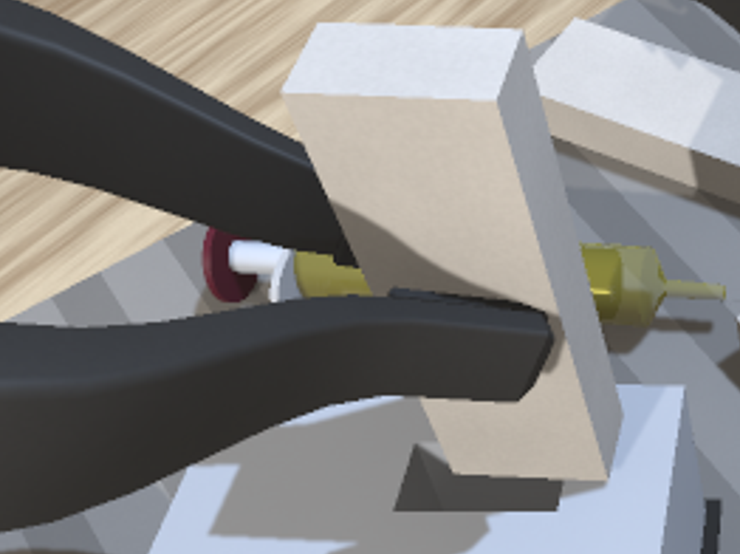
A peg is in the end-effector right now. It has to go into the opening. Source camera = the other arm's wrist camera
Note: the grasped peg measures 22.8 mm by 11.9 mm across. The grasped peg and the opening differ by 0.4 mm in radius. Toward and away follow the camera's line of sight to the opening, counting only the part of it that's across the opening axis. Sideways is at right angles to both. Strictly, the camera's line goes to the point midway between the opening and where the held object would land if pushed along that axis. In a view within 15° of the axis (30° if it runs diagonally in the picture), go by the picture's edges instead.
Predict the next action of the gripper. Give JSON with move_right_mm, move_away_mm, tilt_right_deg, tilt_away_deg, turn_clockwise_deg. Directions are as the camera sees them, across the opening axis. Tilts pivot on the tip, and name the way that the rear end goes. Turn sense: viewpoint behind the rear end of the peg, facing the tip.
{"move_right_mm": -8.9, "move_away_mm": -1.0, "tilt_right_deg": 2, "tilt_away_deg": 3, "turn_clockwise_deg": -3}
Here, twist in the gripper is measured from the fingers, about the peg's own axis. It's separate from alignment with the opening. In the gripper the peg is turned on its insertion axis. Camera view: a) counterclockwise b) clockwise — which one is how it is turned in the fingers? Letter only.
b
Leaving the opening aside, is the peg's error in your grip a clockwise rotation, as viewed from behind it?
Yes
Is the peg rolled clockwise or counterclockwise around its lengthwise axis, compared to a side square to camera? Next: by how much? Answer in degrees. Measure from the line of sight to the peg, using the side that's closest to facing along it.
clockwise, 27.8°
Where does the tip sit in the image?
(540, 444)
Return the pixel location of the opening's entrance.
(484, 475)
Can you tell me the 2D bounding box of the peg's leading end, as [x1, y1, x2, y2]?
[453, 408, 623, 481]
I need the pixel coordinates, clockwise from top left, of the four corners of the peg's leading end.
(474, 408), (623, 415), (608, 481), (453, 473)
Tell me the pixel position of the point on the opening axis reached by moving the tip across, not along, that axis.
(481, 468)
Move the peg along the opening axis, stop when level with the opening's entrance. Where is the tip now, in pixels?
(542, 451)
